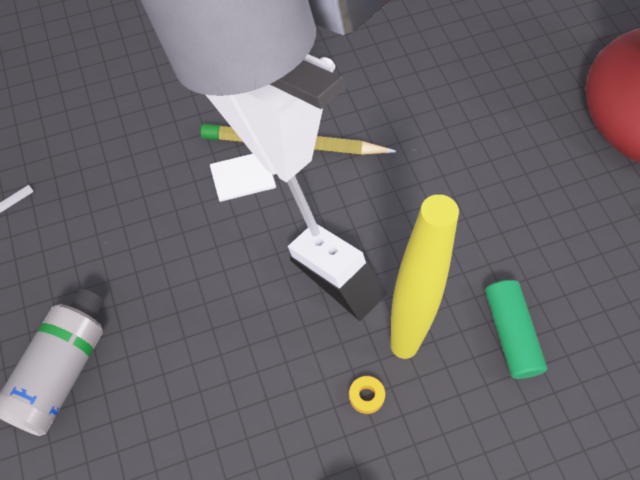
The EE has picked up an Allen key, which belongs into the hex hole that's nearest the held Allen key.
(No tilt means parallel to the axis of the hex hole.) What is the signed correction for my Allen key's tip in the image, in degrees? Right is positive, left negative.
-3°
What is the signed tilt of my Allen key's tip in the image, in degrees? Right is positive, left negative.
3°
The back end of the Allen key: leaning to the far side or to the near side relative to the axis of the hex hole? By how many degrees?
2 deg to the near side
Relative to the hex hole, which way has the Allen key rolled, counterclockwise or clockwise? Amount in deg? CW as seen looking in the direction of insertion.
Hard to tell from this view: probably between 20 deg clockwise and 13 deg counterclockwise. A closer look or another angle would help.
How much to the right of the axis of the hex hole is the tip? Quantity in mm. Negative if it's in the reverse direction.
0
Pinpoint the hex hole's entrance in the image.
(319, 242)
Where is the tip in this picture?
(315, 233)
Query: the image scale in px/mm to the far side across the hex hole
1.4
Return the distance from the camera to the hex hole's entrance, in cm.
39.0 cm
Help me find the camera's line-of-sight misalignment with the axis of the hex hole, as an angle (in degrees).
42
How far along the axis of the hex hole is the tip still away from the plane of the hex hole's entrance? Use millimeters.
7 mm
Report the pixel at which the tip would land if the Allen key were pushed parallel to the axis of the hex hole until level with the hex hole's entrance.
(319, 242)
